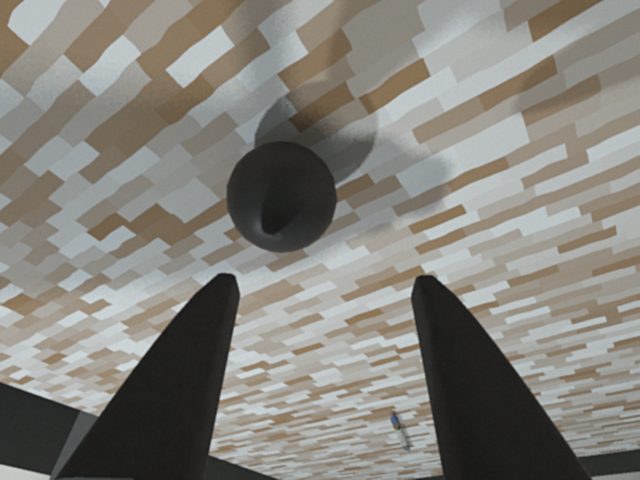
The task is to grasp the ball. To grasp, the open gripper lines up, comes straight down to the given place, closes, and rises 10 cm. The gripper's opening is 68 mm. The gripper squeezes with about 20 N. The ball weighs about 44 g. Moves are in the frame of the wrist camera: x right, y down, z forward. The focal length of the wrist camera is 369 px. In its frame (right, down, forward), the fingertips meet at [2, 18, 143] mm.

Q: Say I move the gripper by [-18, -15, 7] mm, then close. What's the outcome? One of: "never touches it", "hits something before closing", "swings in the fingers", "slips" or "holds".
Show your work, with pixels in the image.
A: Open fingertips: [197, 247] and [363, 248]
Their height above the table: 60 mm
Way in: clear.
Between the pads: nothing. They close 8 mm short of it.
Answer: never touches it
